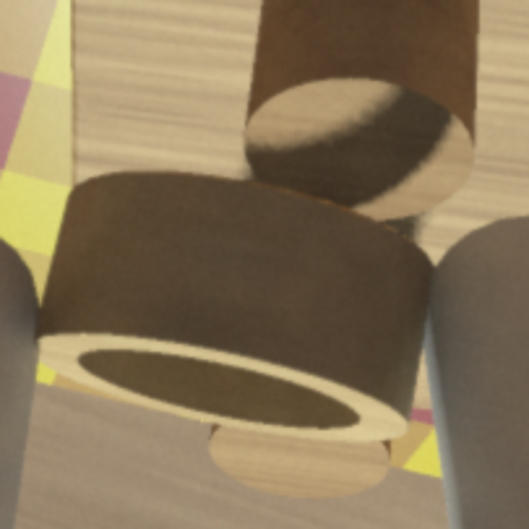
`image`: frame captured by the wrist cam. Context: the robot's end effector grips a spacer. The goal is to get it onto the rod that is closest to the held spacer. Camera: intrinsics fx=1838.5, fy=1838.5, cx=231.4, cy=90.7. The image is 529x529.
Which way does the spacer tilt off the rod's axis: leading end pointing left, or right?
right

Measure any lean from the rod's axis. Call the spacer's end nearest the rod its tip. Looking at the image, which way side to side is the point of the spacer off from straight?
Right

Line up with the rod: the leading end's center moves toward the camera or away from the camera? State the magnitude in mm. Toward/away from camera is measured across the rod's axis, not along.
toward, 0.7 mm

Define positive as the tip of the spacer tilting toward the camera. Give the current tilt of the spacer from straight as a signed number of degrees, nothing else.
19
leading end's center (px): (251, 235)
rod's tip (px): (357, 152)
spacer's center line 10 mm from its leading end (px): (220, 379)
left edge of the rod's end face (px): (243, 140)
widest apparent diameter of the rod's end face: 231 px
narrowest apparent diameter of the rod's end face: 139 px
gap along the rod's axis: 7.3 mm
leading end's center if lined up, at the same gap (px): (350, 239)
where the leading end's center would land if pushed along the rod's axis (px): (262, 149)
